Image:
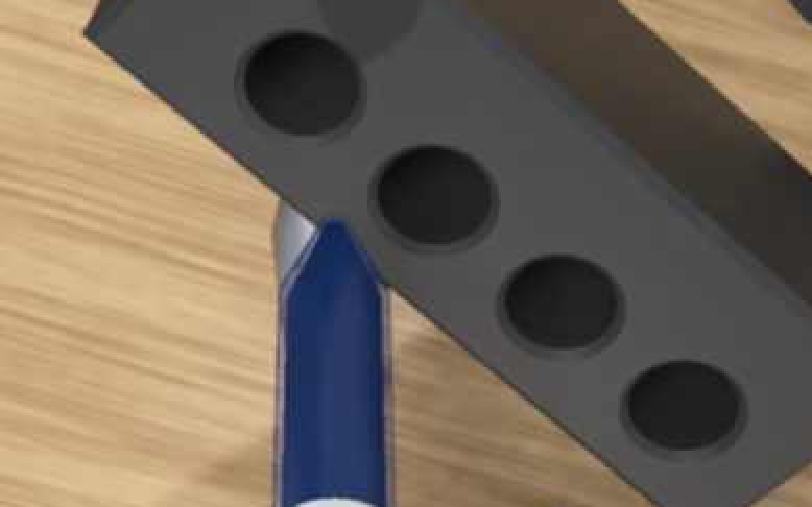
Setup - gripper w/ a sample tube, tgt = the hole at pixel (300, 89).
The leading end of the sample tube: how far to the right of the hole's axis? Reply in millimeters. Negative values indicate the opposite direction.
6.8

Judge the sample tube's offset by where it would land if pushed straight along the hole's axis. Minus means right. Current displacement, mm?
-6.8 mm

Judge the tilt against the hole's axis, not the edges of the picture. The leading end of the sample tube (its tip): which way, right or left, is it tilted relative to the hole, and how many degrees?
Left, 10°

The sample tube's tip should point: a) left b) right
b

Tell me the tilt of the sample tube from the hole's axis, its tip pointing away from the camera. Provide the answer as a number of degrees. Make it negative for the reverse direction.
-13

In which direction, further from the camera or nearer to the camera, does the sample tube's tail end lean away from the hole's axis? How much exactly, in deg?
Further, 13°

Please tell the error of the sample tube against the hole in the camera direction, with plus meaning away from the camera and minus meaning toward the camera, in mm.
+7.1 mm

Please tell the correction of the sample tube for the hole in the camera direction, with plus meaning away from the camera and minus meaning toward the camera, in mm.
-7.1 mm
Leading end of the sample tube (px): x=333, y=223
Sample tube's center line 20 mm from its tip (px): x=333, y=378
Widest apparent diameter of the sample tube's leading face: 27 px
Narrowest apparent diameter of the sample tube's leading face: 19 px
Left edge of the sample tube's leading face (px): x=320, y=221
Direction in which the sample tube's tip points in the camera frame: [0.00, -0.67, 0.75]

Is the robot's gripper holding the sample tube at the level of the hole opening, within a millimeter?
No
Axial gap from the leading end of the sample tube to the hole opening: 12.6 mm
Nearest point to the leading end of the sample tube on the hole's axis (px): x=283, y=149
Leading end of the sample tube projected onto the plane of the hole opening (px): x=347, y=160
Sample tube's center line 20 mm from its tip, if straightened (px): x=308, y=337
